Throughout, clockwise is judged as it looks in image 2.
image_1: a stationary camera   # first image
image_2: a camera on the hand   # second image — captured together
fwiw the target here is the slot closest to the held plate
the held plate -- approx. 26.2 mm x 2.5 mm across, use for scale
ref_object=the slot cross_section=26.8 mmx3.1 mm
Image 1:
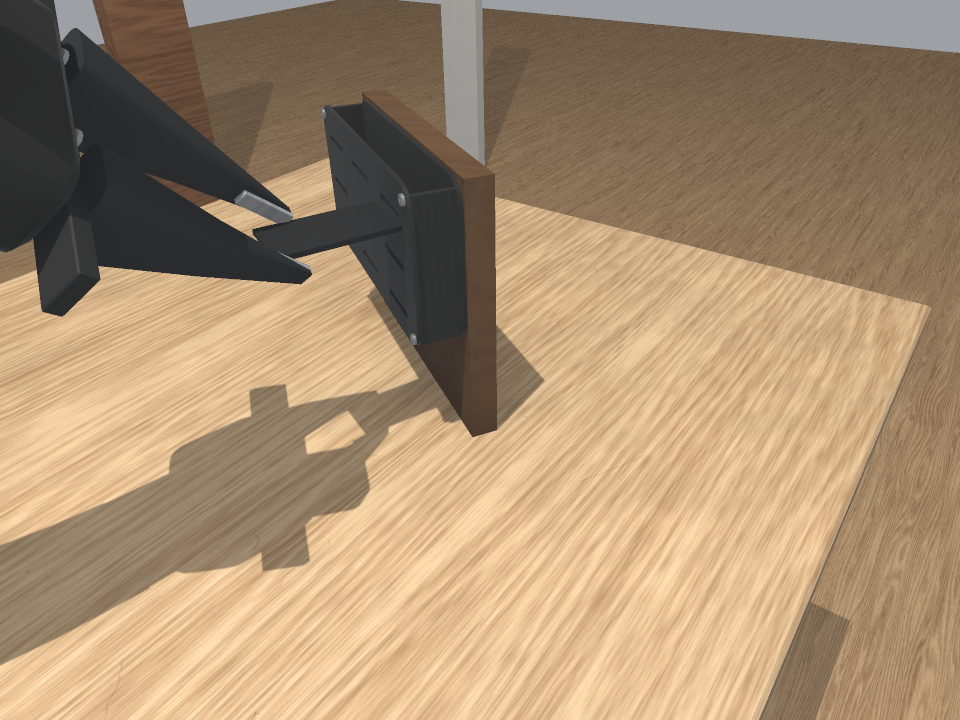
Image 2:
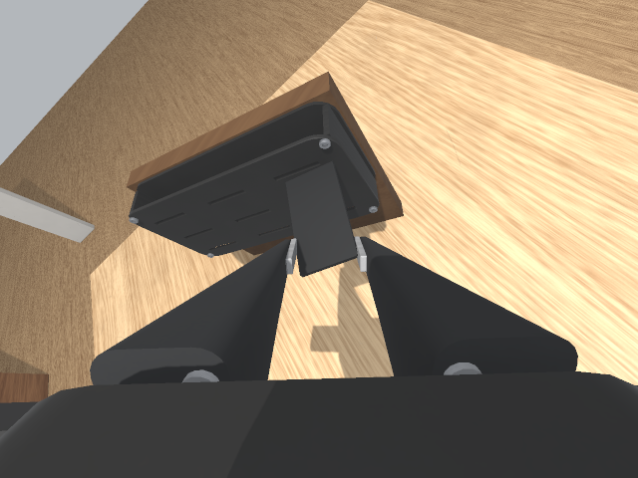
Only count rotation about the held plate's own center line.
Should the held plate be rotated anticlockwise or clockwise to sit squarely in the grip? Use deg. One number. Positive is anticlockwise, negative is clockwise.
-22
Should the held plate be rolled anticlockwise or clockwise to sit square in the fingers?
clockwise
